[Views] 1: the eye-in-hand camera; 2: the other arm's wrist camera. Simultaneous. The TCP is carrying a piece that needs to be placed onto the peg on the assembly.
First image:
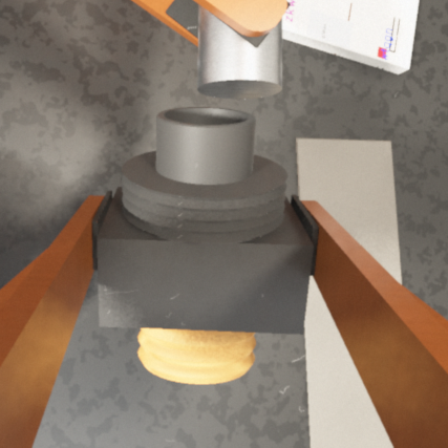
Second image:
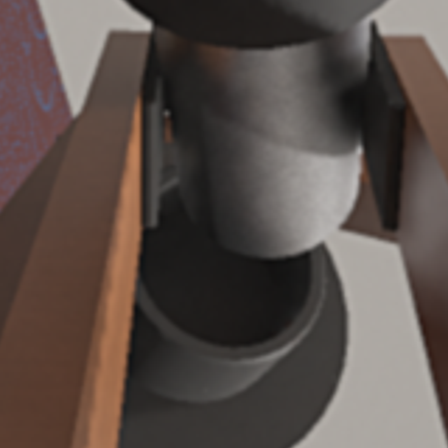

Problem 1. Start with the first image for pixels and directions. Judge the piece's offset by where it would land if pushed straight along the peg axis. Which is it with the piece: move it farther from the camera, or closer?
Move it closer to the camera, 3.4 mm.
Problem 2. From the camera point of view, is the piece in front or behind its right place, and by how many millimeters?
Behind, 3.4 mm
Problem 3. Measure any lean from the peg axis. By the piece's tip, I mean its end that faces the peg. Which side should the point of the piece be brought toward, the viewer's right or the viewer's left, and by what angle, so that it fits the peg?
The viewer's left, 2.0°
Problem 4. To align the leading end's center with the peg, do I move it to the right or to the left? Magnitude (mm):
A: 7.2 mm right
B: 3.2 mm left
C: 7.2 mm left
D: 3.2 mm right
A
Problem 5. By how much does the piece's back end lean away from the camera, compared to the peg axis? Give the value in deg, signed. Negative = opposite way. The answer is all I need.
21.5
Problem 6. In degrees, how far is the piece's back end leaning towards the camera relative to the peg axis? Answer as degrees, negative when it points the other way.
-21.5
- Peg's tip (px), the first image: [239, 90]
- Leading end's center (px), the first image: [206, 115]
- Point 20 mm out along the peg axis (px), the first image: [238, 181]
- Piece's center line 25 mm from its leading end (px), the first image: [201, 217]
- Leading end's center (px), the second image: [225, 256]
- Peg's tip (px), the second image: [268, 174]
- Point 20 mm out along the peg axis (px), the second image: [271, 260]
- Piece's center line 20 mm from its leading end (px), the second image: [168, 323]
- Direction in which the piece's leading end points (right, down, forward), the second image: [0.30, -0.52, -0.80]
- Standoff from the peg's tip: 5.1 mm
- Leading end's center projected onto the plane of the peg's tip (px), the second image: [222, 233]
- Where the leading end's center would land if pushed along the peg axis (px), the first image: [206, 93]
